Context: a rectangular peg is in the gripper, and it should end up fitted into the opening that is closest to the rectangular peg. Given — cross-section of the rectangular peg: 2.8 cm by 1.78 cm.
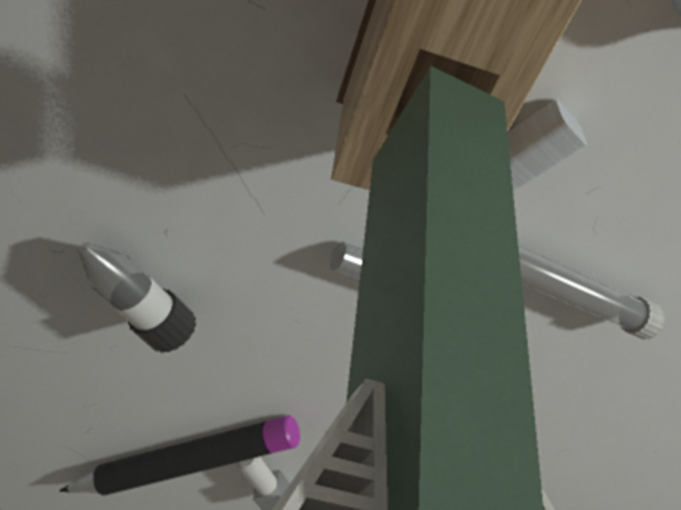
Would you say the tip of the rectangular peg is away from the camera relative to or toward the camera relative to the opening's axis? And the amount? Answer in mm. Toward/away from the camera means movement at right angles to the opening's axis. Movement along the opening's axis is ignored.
Toward, 2.1 mm
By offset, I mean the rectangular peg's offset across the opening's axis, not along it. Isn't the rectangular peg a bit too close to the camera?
Yes
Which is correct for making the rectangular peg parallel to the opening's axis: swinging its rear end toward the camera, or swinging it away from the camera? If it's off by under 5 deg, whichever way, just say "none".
none
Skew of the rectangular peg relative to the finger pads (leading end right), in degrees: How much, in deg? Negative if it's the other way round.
0
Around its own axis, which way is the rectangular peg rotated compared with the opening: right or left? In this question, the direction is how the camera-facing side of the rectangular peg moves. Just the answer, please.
Right
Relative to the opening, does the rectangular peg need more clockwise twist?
No.
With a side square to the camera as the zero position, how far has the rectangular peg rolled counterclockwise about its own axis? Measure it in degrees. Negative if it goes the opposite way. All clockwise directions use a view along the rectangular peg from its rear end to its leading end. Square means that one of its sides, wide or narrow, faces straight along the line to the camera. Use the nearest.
-28
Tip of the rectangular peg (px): [435, 131]
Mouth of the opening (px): [437, 113]
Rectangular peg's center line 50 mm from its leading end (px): [433, 310]
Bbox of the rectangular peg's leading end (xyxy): [372, 66, 504, 188]
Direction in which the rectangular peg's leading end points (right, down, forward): [0.02, -0.74, 0.68]
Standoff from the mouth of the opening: 9.5 mm
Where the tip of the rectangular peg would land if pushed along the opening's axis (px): [436, 106]
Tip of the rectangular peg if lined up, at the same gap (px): [436, 139]
